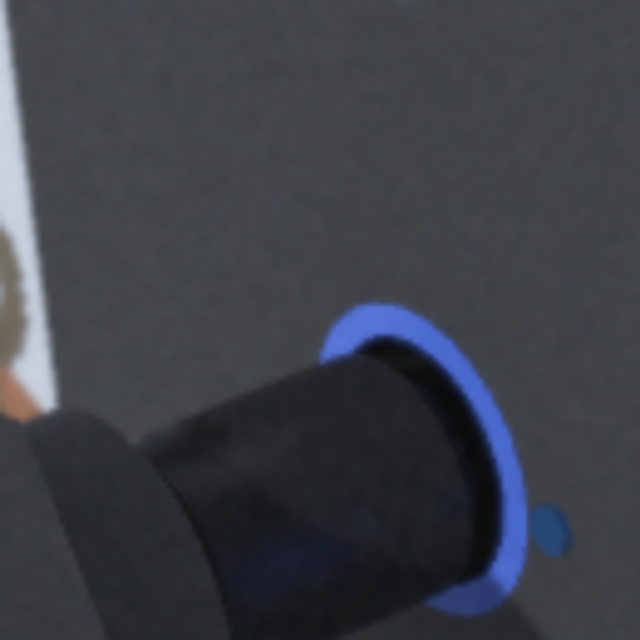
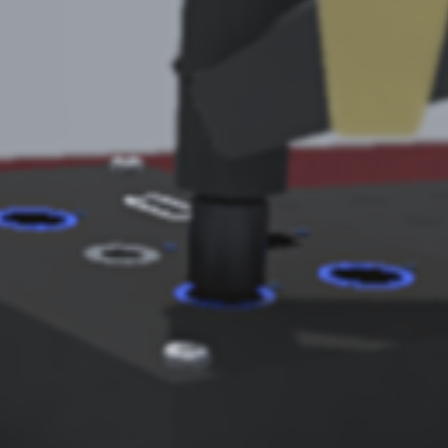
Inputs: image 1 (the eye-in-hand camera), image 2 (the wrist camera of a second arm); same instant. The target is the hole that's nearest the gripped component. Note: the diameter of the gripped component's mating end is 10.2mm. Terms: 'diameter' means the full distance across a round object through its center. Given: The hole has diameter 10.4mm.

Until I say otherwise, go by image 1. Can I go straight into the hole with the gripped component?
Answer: Yes. It's lined up and straight, so push it straight in.
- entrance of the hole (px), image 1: (419,460)
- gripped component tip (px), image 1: (417,463)
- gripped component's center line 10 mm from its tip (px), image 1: (206,552)
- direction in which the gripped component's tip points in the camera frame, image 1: [0.88, -0.36, 0.32]
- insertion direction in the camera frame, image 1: [0.88, -0.36, 0.32]
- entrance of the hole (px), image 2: (224,294)
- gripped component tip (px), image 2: (225,293)
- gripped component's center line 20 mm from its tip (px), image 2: (232,139)
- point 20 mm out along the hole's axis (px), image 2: (231,140)
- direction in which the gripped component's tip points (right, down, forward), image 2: [-0.07, 0.99, 0.10]
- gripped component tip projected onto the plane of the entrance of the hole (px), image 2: (225,295)
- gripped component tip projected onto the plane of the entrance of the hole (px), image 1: (420,462)
